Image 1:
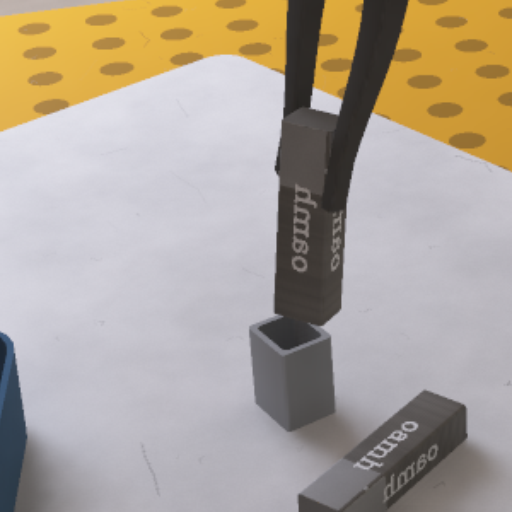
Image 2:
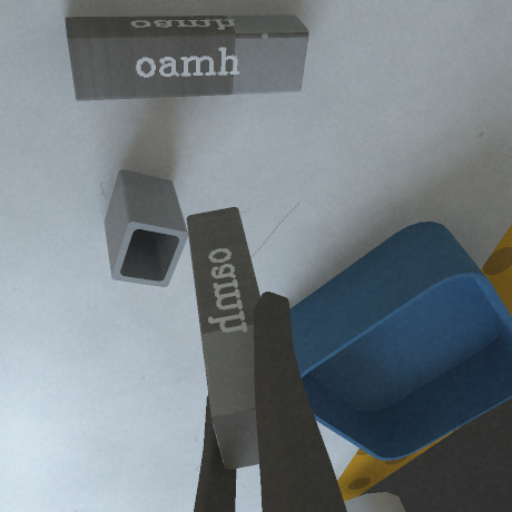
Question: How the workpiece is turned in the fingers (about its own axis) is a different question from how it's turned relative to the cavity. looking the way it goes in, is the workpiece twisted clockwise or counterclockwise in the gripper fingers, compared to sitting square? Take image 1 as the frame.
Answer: counterclockwise

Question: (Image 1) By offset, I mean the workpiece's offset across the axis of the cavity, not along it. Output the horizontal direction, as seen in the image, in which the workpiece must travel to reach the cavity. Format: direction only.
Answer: left

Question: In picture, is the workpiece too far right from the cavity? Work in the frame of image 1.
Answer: Yes

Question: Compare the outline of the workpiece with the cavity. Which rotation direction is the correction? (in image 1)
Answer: Clockwise

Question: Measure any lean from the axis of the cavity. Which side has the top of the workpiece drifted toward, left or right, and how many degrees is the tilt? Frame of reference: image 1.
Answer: Right, 6°

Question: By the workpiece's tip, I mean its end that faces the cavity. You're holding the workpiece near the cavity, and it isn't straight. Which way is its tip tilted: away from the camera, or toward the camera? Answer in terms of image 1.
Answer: toward

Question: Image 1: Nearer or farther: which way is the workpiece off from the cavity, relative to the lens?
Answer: Nearer

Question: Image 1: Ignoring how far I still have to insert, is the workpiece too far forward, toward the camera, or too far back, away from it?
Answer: It's too far forward.
